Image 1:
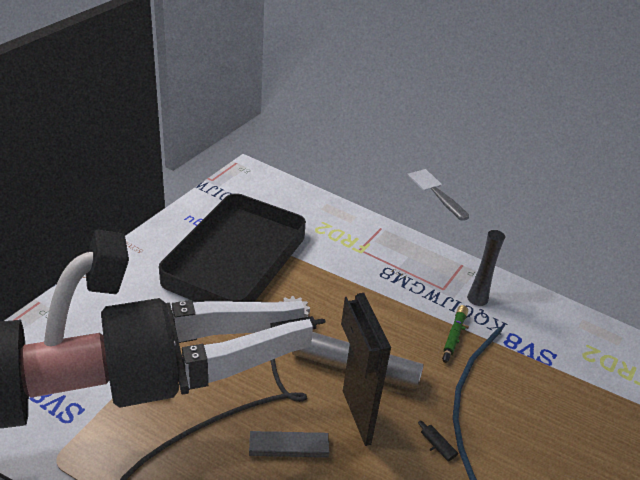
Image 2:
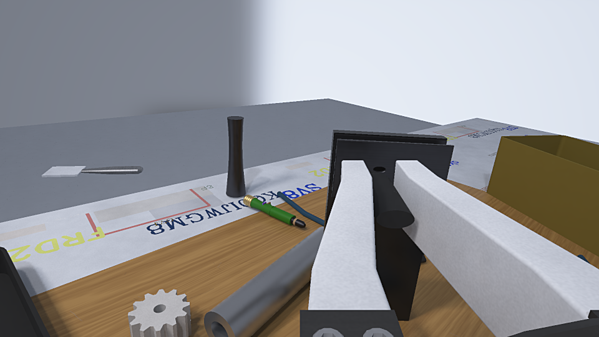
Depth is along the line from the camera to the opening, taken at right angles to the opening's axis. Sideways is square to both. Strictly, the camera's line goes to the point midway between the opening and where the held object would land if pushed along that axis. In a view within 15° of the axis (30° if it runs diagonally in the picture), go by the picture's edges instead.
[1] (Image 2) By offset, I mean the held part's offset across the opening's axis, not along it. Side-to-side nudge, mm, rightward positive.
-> 5 mm
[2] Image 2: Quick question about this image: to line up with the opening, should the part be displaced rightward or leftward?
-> It should be displaced rightward.
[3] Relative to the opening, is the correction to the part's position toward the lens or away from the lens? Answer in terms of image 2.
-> Away from the lens
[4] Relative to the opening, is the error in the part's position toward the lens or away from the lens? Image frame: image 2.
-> Toward the lens
